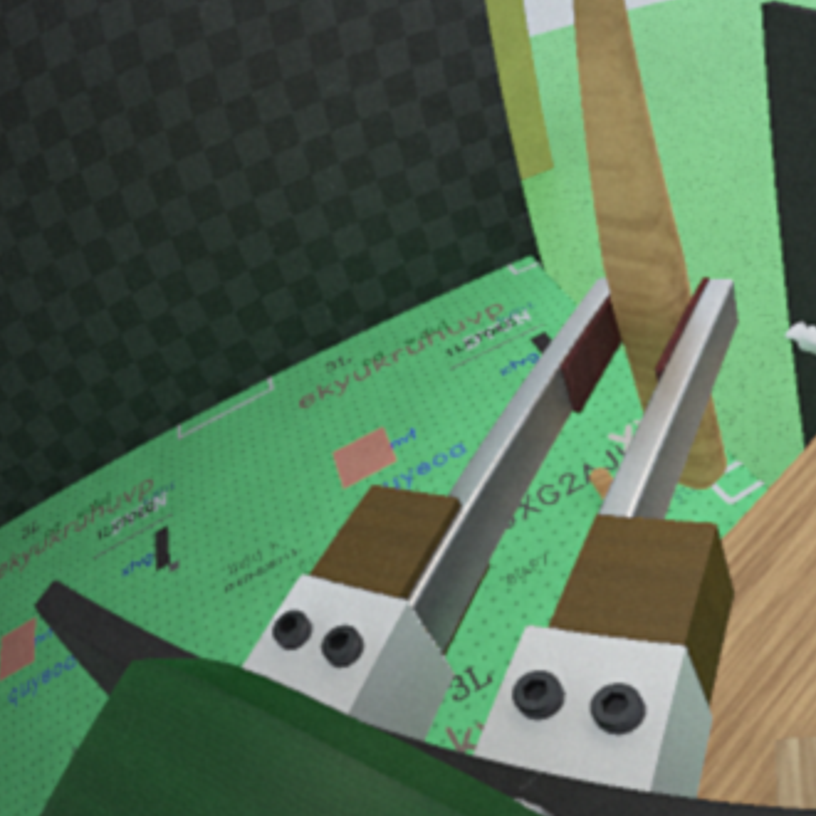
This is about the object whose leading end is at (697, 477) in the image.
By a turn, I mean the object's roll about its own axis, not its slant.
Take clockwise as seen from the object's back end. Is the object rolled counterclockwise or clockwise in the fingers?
Clockwise
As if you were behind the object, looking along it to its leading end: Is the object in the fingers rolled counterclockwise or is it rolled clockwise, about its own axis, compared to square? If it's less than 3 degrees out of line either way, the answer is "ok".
Clockwise
